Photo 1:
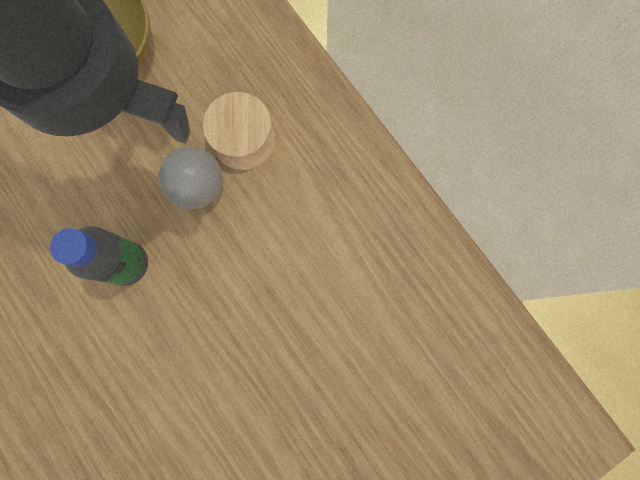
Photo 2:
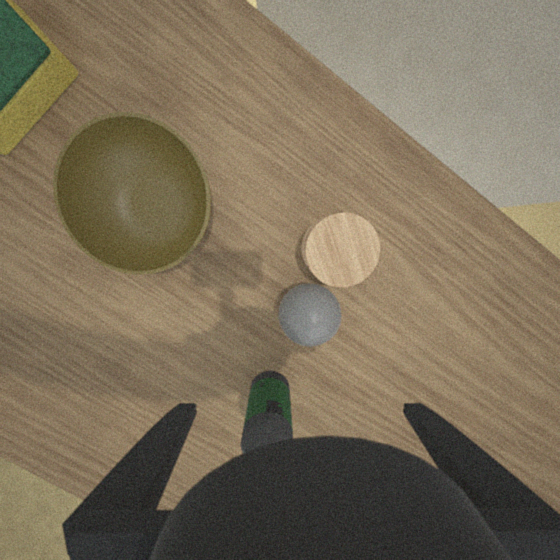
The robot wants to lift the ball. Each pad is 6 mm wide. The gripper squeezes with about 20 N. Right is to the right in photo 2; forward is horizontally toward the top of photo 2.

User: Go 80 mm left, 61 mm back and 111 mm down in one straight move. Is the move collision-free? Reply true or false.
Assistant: true
